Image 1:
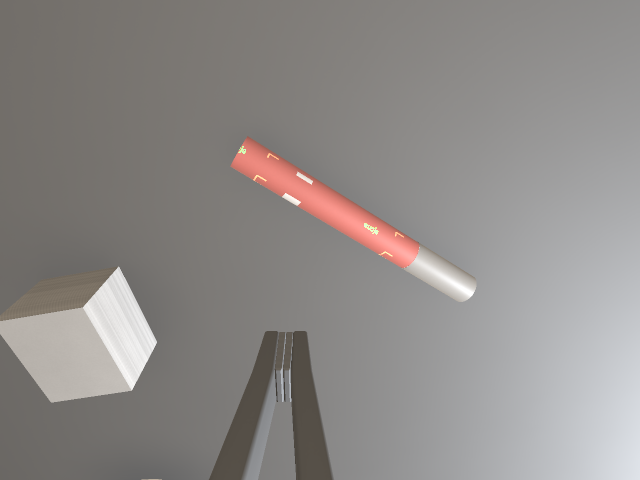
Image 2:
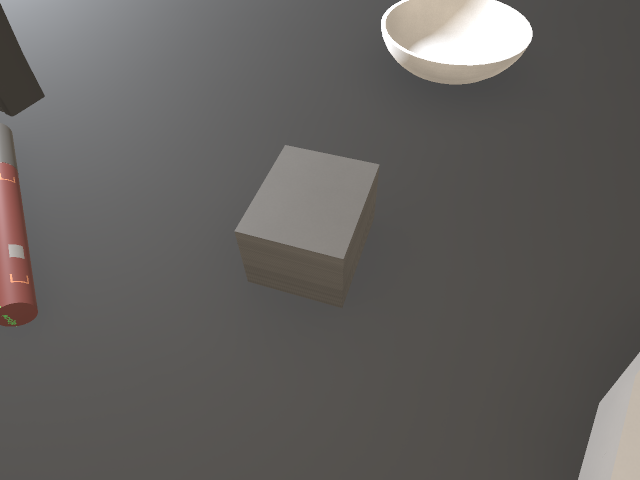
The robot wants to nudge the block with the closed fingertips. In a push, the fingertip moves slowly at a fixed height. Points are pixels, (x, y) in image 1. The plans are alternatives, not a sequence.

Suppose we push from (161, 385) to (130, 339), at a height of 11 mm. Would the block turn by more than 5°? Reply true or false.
true

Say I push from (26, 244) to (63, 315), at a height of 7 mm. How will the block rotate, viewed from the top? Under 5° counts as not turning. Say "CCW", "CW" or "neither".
CCW

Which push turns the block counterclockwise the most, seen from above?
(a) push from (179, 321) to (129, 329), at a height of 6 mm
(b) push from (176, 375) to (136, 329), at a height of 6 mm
(b)

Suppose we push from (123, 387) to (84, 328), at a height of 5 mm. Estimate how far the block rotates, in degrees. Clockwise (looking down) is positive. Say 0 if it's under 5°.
18

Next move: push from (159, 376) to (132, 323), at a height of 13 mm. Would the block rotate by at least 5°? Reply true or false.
true

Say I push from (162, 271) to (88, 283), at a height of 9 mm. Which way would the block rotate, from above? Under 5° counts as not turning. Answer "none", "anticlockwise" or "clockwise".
anticlockwise
